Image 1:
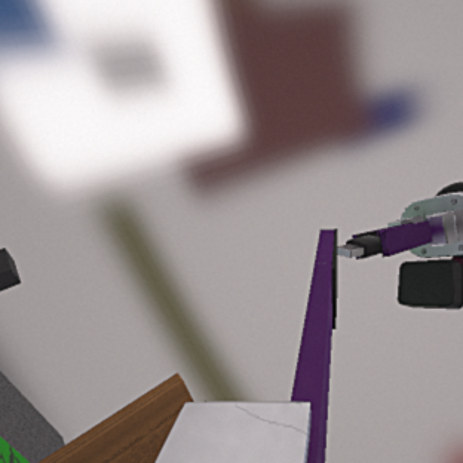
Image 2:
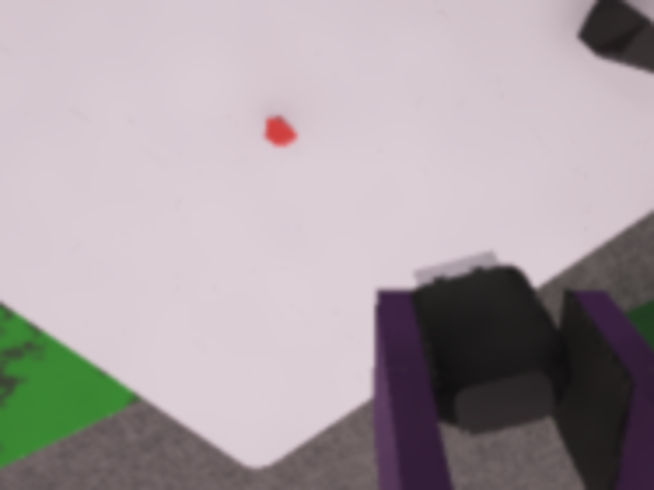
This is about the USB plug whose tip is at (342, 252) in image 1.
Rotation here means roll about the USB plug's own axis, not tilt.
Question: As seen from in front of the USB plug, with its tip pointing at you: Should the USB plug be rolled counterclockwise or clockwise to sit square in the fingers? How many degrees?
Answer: Counterclockwise, 15.7°

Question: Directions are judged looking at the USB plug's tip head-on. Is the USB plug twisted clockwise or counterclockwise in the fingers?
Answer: Clockwise

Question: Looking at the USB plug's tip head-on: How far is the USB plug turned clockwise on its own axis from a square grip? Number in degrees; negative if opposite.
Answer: 15.7

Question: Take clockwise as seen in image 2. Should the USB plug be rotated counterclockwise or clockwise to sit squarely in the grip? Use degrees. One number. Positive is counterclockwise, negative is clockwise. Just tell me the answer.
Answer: -15.7

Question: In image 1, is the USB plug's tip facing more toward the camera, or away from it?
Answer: Toward
